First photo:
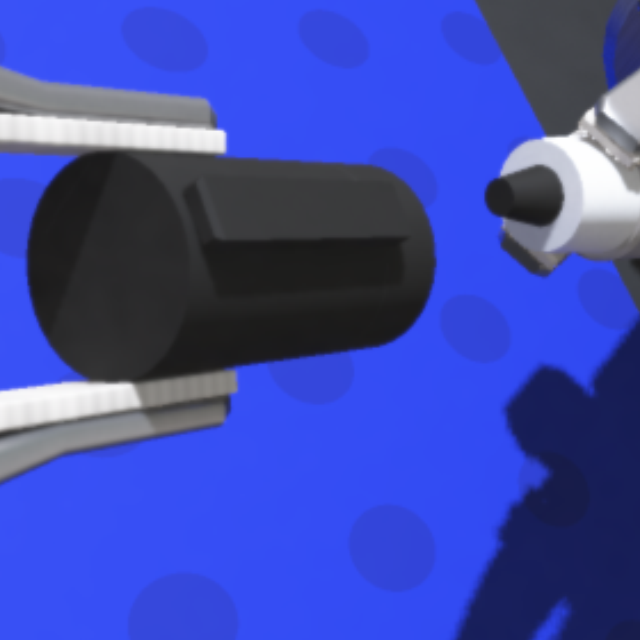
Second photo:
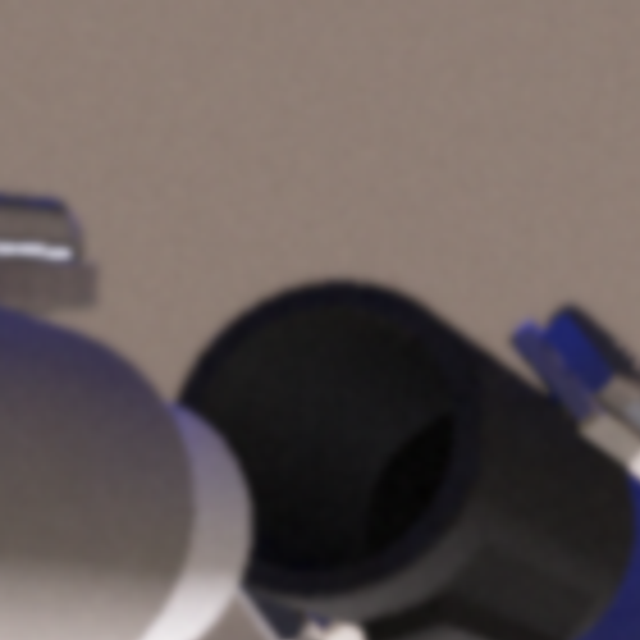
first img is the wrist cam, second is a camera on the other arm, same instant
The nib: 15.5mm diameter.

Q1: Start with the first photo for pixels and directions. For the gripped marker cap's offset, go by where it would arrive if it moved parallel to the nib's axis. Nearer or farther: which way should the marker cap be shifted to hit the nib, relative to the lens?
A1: Nearer

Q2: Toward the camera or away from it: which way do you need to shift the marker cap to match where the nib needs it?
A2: Toward

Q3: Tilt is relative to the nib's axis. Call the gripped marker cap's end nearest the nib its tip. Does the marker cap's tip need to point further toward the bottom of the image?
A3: No

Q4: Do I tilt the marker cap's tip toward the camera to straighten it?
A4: Yes.
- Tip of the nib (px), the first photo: (499, 197)
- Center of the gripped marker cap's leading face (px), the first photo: (363, 256)
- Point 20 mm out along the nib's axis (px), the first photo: (366, 202)
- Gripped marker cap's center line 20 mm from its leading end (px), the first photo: (215, 262)
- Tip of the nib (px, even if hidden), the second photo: (175, 539)
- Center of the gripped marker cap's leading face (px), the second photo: (323, 437)
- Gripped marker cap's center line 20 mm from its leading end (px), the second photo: (442, 500)
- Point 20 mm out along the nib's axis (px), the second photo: (313, 560)
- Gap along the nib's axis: 16.9 mm
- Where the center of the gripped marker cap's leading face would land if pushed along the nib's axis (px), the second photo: (208, 404)
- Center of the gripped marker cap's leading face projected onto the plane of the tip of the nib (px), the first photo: (474, 247)

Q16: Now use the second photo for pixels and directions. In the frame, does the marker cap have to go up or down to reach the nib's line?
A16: It has to go down in the frame.

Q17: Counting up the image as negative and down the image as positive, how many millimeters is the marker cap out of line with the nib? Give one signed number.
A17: -7.4 mm
